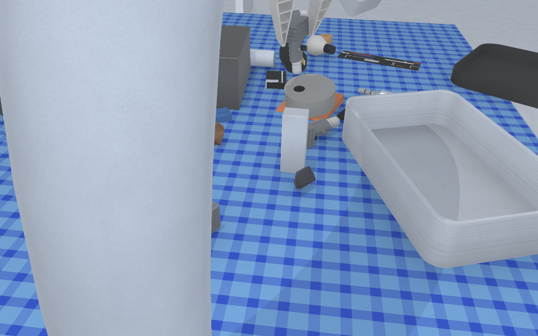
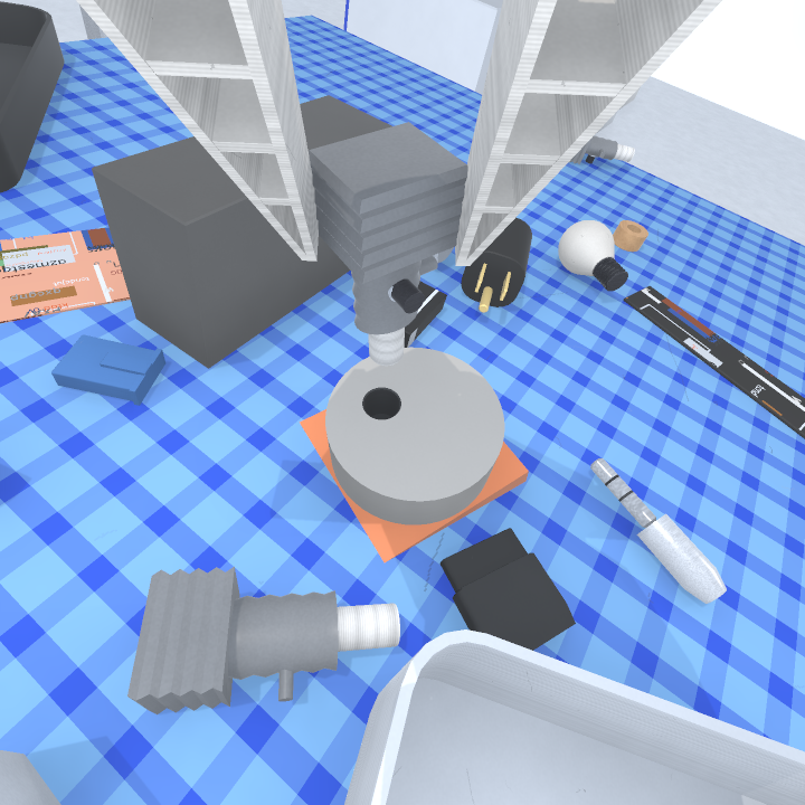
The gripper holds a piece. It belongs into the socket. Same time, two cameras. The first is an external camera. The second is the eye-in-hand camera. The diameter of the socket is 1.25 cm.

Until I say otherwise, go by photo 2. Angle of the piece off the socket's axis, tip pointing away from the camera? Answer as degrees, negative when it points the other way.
-2
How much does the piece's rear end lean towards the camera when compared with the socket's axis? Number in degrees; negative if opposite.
-2
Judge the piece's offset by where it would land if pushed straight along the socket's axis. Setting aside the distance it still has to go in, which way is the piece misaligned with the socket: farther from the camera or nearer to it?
Farther
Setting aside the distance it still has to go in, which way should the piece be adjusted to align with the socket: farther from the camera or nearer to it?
Nearer
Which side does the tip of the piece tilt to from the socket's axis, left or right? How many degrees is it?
1° right
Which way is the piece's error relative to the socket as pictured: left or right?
Right
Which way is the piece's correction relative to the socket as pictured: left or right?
Left
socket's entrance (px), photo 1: (299, 88)
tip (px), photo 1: (297, 71)
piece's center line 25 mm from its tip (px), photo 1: (295, 52)
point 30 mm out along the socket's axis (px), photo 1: (298, 66)
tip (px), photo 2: (386, 353)
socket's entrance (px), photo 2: (381, 403)
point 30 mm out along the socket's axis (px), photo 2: (382, 347)
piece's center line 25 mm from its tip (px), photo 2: (386, 293)
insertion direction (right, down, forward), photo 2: [-0.05, 0.56, 0.83]
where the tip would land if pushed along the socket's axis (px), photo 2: (385, 389)
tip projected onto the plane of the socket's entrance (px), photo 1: (297, 86)
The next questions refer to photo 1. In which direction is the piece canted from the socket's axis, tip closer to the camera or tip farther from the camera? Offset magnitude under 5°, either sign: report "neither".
neither
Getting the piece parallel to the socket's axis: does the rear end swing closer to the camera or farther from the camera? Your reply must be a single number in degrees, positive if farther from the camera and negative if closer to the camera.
-2
